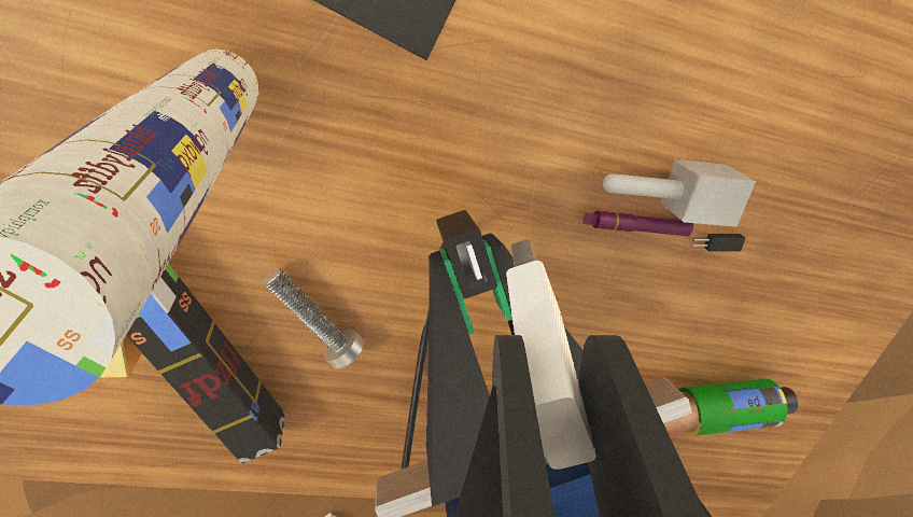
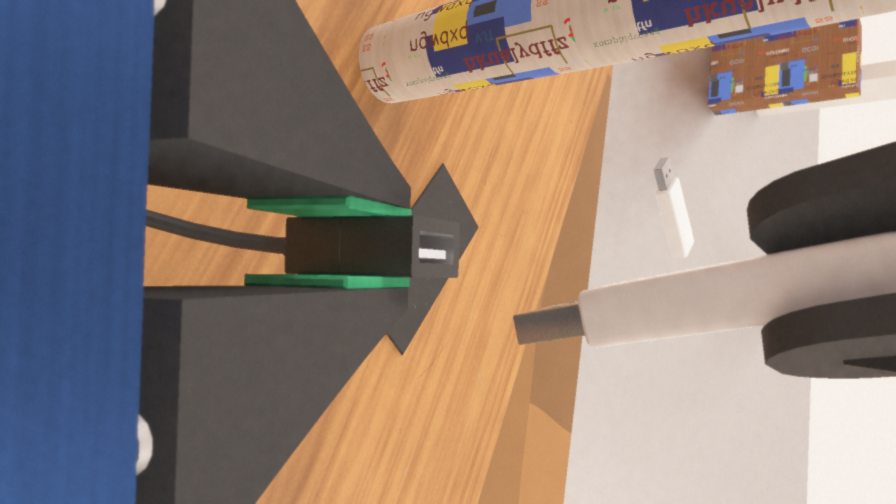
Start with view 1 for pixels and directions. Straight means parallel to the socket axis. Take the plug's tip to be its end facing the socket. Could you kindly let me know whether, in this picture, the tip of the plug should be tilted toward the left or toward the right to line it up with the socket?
The tip should be tilted toward the left.

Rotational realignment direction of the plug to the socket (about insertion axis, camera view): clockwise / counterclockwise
clockwise

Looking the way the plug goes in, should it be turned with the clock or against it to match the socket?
With it

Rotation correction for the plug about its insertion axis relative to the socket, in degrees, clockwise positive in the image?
+5

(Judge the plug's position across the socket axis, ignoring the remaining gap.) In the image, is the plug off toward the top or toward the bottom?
Top

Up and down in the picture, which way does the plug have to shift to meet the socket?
Down

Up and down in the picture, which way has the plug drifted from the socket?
Up

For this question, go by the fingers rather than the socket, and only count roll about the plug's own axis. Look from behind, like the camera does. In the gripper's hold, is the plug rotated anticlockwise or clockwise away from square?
It's rotated anticlockwise by 21 degrees.

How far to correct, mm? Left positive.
10.5 mm

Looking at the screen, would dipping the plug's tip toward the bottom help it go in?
Yes

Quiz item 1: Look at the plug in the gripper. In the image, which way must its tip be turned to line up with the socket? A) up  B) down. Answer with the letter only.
B
